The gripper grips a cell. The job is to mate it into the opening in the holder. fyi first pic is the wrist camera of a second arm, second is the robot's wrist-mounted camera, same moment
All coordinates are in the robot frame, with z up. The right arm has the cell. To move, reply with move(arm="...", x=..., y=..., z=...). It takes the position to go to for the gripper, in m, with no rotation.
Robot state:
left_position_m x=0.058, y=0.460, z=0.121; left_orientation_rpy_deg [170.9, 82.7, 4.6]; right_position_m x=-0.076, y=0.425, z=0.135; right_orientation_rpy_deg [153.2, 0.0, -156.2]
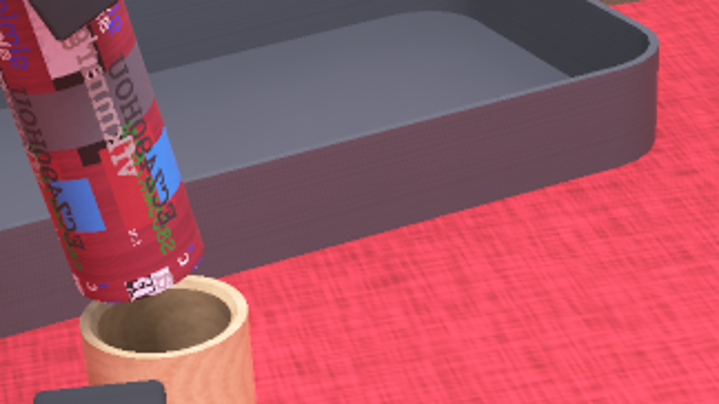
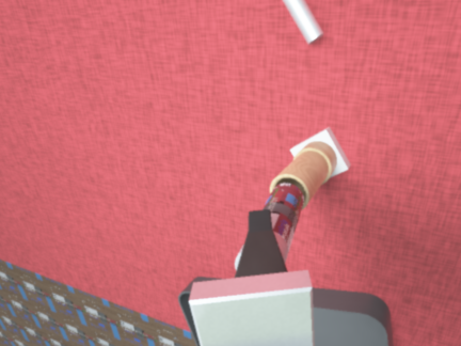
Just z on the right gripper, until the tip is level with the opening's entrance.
move(arm="right", x=-0.076, y=0.425, z=0.124)
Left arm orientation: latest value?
[170.9, 82.7, 4.6]
